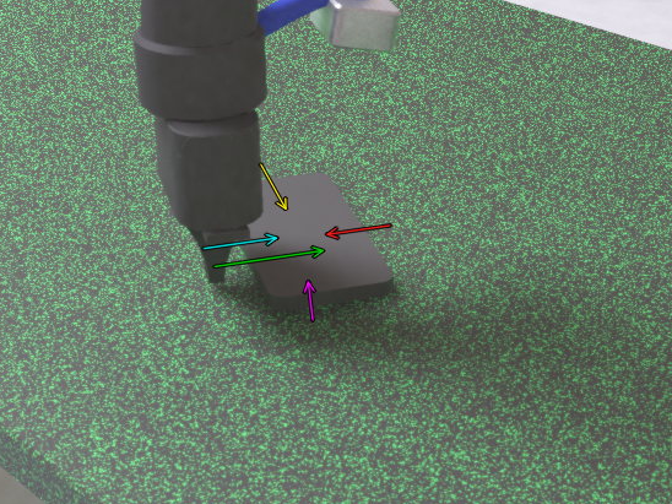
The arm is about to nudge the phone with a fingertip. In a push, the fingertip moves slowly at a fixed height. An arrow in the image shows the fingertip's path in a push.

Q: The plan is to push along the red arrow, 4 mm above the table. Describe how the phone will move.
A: It slides along with almost no turn.
